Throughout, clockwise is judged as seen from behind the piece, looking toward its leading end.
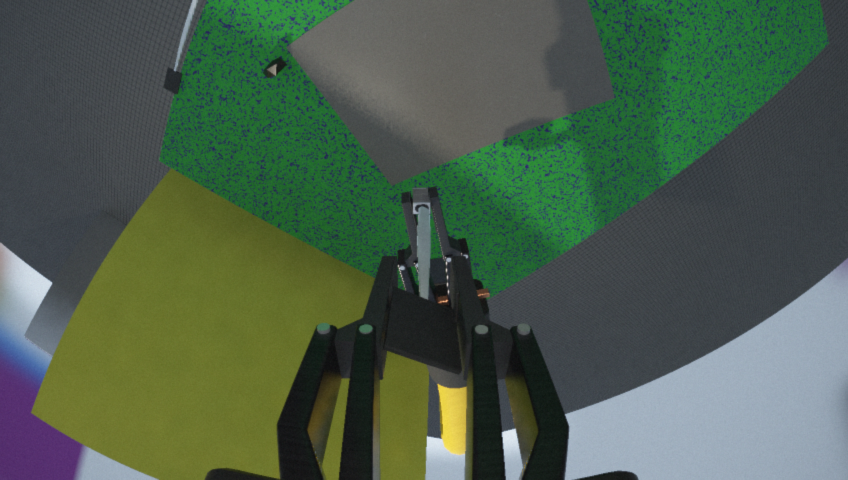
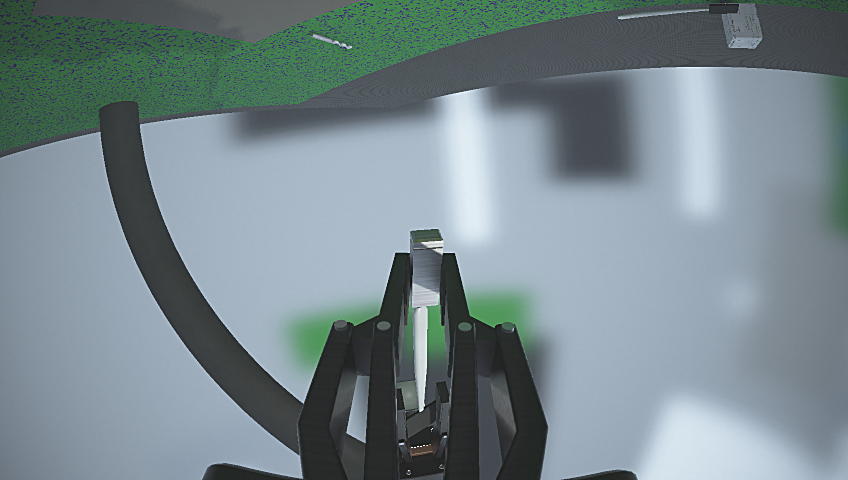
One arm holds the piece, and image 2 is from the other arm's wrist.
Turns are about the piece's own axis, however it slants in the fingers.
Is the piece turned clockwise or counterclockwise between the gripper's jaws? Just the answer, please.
Clockwise

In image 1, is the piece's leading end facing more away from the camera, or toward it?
Away
